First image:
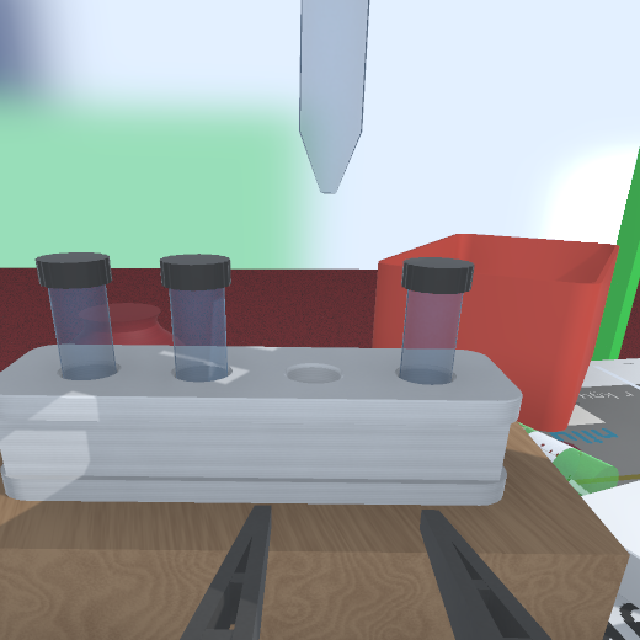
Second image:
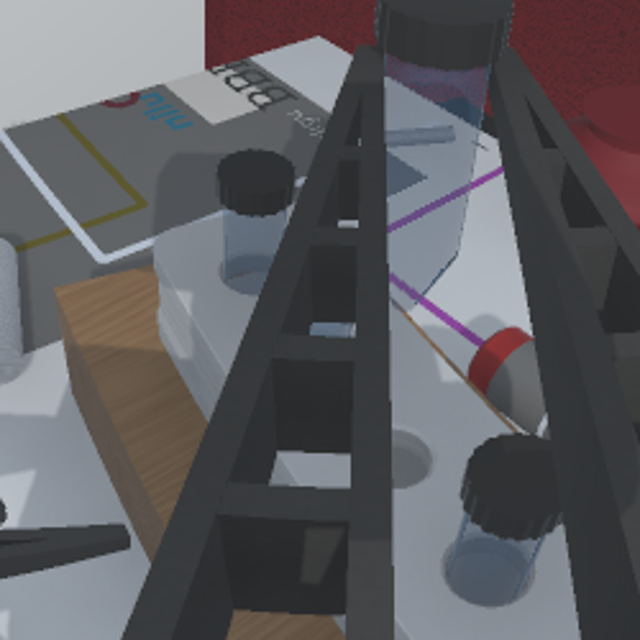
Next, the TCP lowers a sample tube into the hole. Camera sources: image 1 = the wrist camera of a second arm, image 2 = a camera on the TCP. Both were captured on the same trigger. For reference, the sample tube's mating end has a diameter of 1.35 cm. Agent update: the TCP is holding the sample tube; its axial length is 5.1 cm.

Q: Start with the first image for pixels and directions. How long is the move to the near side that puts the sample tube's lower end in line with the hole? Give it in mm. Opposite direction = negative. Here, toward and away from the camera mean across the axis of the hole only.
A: -4.8
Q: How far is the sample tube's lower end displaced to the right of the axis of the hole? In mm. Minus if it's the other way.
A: +2.1
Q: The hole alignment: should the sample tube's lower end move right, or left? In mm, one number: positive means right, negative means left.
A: -2.1
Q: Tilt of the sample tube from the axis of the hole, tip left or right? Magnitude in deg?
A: 0.0 deg
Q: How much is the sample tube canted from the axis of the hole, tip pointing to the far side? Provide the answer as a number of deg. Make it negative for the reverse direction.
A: 0.0
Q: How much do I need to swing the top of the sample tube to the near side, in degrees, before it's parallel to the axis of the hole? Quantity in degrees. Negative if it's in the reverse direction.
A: 0.0
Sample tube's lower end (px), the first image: (328, 193)
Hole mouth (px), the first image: (313, 372)
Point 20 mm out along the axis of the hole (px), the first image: (316, 296)
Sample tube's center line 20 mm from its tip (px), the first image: (332, 88)
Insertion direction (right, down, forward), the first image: [-0.01, 0.90, 0.44]
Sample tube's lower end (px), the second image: (403, 304)
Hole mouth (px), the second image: (394, 455)
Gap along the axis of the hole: 43.8 mm
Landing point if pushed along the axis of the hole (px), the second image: (376, 471)
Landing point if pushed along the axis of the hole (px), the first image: (321, 379)
